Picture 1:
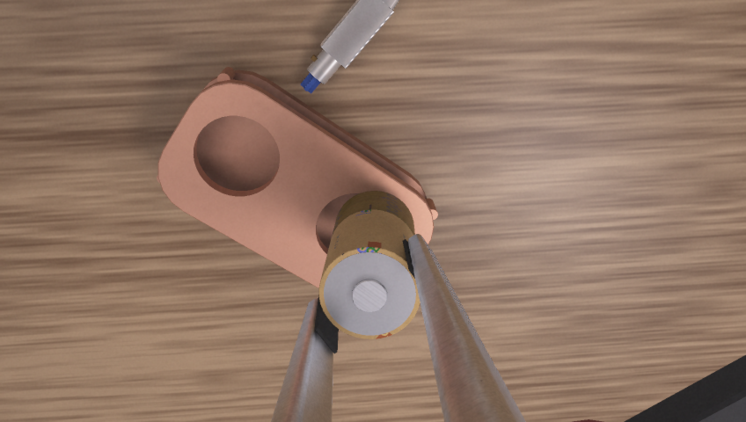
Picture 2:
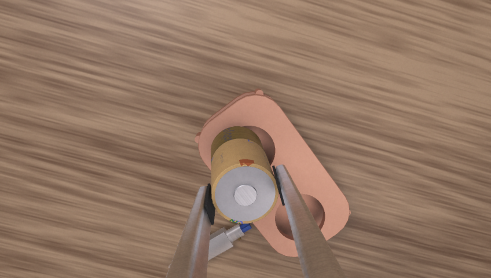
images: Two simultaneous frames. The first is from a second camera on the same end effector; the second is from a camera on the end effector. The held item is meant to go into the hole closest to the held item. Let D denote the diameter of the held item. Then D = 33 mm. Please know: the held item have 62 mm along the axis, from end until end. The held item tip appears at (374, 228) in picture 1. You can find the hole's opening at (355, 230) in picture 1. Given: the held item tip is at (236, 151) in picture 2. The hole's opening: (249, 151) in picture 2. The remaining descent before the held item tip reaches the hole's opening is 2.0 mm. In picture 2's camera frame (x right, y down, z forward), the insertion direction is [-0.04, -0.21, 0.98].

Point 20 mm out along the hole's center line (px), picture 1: (357, 252)
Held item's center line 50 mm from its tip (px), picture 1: (370, 280)
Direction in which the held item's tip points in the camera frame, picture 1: [0.03, -0.32, 0.95]
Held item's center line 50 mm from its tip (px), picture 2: (243, 184)
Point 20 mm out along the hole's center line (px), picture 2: (250, 159)
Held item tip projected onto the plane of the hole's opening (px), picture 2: (236, 150)
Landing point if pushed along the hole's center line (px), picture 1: (374, 226)
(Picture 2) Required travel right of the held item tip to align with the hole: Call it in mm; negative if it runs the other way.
8.0
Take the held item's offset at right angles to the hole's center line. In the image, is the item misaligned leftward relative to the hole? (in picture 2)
Yes
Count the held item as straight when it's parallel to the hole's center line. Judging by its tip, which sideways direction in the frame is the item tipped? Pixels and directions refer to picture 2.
Left
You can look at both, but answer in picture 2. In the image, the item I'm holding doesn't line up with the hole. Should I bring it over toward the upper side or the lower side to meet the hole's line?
lower
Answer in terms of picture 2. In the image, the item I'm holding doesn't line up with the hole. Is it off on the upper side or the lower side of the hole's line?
upper
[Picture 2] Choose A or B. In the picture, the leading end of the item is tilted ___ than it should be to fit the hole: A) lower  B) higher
B
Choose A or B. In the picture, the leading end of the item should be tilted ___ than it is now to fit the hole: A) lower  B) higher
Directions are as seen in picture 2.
A
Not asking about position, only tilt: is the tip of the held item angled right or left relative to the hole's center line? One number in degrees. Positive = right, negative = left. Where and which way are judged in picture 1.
4
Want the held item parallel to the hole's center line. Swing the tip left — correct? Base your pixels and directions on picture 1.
Yes
